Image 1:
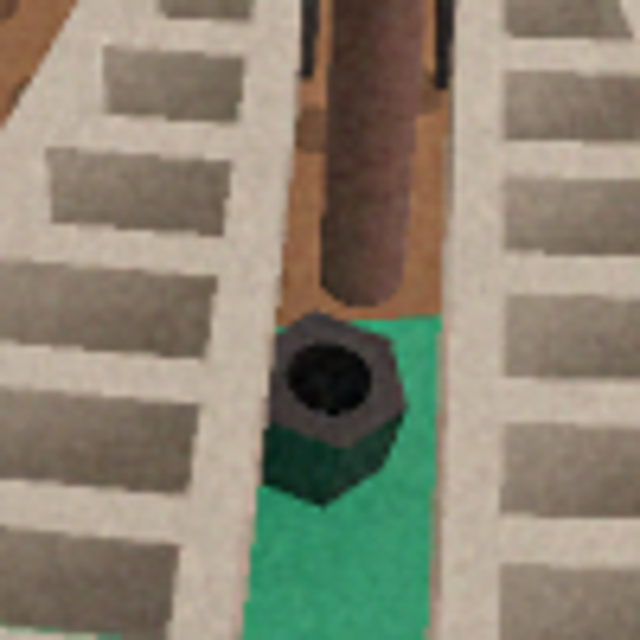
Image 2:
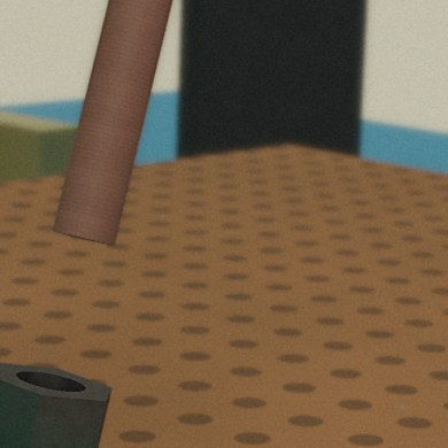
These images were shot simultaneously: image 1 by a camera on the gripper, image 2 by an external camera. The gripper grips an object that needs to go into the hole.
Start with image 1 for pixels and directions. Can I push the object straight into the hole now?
No. Swing the object's back end 8.5° to the right, pivoting on its tip. Then guide it straight in.
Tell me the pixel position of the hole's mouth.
[329, 378]
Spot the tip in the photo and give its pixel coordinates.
[361, 275]
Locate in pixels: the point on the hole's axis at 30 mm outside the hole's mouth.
[383, 210]
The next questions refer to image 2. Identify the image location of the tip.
[83, 238]
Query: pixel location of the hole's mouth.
[50, 381]
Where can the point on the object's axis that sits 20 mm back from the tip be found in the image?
[119, 89]
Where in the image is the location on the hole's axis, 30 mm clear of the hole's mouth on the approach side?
[102, 157]
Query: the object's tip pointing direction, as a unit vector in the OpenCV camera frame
[-0.22, 0.97, -0.08]
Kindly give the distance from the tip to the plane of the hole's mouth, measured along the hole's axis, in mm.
19.2
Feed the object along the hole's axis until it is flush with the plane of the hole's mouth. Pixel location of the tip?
[50, 381]
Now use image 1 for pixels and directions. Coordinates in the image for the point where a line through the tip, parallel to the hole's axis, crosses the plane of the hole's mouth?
[327, 377]
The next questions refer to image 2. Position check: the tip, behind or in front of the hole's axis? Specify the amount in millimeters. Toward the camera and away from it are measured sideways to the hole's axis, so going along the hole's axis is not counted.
0.1 mm behind
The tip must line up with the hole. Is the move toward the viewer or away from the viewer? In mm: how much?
0.1 mm toward
